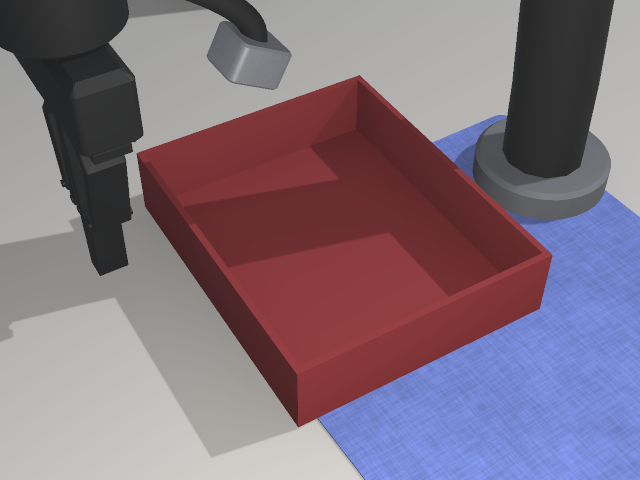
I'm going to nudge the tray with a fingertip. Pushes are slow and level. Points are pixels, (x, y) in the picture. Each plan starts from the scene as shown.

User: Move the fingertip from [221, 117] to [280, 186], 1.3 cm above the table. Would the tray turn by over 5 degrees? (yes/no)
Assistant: no

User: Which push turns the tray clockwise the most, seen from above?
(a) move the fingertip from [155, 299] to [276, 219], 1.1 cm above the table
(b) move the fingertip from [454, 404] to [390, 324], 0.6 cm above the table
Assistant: (a)

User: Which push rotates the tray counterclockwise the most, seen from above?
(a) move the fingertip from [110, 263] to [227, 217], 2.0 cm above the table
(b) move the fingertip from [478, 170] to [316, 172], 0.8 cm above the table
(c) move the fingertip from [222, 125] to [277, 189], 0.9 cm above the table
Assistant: (b)

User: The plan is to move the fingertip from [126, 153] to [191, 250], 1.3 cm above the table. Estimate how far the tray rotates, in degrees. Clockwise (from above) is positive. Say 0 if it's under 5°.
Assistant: -22

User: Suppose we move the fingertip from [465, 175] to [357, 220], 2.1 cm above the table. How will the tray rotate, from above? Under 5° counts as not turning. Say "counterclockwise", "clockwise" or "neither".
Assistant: neither

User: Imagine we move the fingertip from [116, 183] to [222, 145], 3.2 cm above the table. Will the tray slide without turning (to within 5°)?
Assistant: No.
